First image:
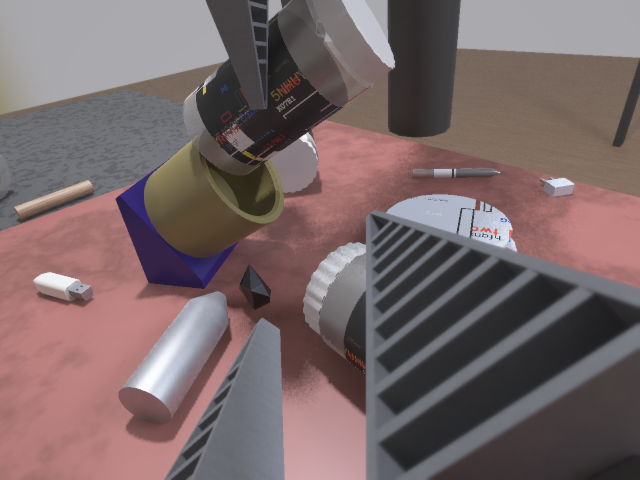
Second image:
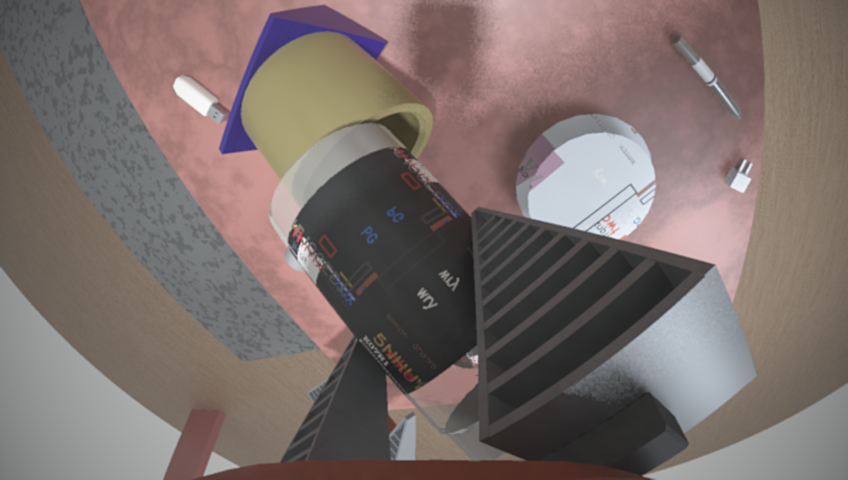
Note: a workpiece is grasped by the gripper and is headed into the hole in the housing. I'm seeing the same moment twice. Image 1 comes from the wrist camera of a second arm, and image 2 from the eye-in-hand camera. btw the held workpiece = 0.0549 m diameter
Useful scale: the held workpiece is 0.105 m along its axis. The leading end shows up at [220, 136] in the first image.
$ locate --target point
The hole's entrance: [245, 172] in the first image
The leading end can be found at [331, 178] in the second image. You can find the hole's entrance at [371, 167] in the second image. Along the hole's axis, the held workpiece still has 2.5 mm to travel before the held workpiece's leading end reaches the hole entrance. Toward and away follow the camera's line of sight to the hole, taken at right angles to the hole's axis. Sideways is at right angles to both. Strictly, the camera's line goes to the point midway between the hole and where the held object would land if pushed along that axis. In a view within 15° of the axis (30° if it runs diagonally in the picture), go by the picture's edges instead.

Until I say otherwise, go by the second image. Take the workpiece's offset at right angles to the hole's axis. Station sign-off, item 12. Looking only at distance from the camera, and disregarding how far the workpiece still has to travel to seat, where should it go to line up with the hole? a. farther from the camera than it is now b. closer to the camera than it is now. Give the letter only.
a
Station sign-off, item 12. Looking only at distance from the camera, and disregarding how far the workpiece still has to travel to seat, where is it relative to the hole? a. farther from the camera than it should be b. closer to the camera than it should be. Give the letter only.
b
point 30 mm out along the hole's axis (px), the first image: [280, 148]
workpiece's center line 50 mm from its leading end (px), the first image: [280, 87]
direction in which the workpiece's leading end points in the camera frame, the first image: [-0.77, 0.40, 0.50]
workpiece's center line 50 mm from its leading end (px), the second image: [418, 283]
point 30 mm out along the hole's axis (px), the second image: [416, 218]
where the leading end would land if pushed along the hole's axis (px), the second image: [327, 174]
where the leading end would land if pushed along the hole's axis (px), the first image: [217, 138]
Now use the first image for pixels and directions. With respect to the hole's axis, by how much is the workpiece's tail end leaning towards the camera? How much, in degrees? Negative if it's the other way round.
0
